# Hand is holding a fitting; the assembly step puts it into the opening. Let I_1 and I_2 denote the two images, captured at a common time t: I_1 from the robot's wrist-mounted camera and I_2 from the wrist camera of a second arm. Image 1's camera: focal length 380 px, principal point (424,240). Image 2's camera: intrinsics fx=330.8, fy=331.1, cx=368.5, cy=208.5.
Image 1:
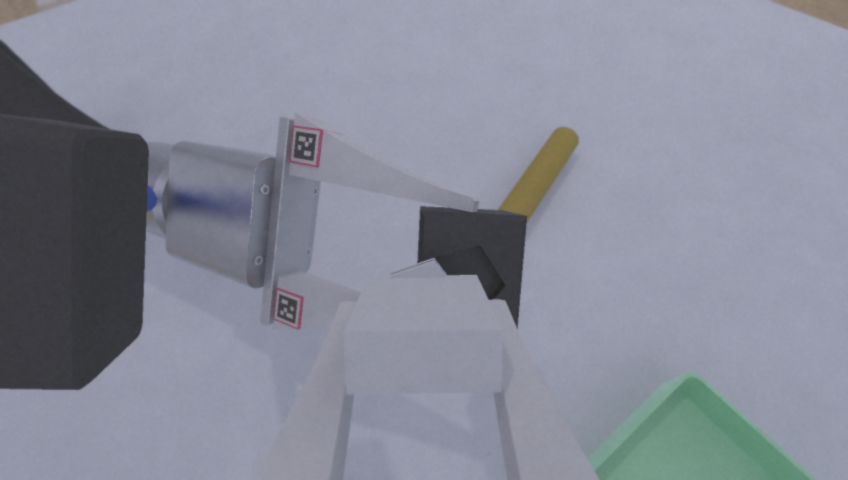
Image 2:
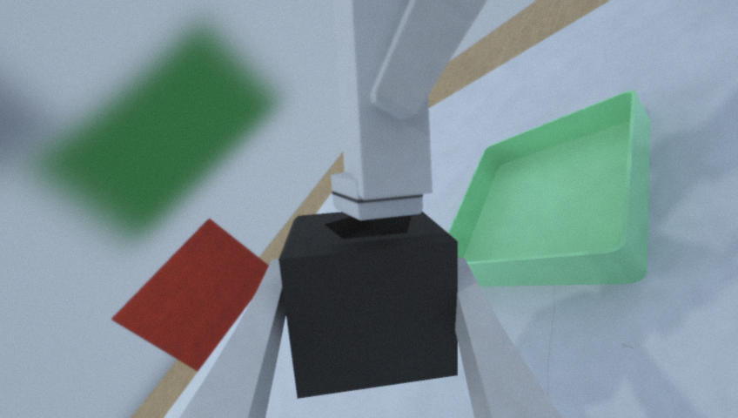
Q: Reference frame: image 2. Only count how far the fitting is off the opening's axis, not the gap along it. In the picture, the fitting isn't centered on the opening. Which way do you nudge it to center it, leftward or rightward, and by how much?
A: Leftward, 3.7 mm

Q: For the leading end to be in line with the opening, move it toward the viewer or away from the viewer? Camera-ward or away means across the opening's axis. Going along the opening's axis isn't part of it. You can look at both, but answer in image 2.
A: away

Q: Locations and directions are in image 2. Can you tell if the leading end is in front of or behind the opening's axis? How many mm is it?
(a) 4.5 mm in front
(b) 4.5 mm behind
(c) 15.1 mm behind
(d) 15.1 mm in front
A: d

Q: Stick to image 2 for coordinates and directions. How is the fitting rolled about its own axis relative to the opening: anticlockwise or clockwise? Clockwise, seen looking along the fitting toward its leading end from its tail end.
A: anticlockwise
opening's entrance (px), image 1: (464,283)
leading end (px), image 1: (422,292)
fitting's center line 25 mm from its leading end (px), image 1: (423,315)
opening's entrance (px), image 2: (370,224)
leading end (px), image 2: (381,207)
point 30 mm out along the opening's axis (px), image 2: (363,126)
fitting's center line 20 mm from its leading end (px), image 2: (377,130)
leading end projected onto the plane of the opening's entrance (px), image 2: (383,238)
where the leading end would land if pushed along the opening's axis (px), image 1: (422,286)
